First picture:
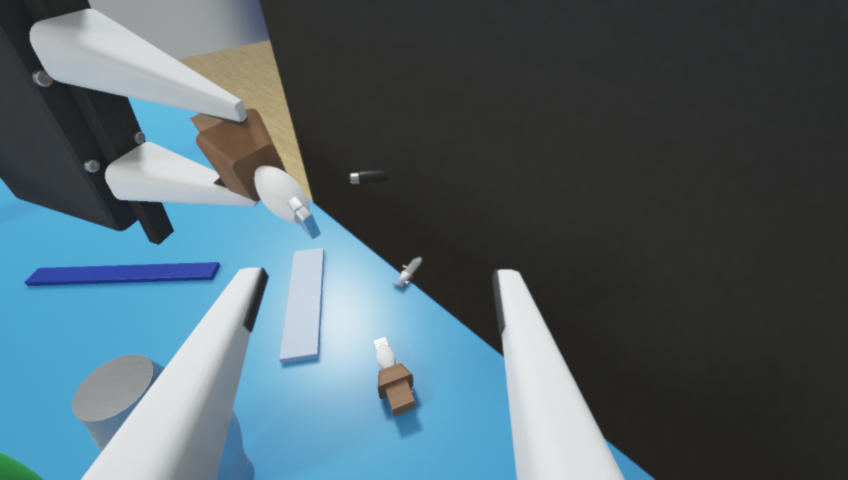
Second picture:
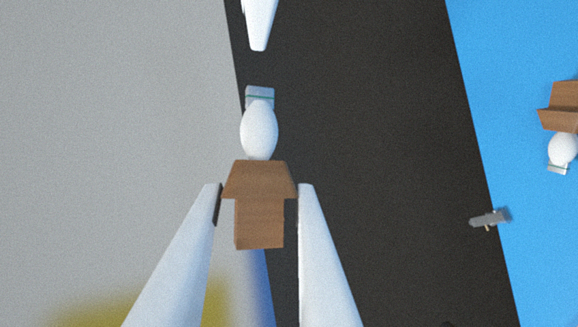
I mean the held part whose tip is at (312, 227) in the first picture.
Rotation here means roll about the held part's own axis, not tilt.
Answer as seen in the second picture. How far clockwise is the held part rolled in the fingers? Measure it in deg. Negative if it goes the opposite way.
+16

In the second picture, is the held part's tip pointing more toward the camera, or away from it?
away

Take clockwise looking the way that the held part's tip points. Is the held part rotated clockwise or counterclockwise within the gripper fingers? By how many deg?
16° clockwise
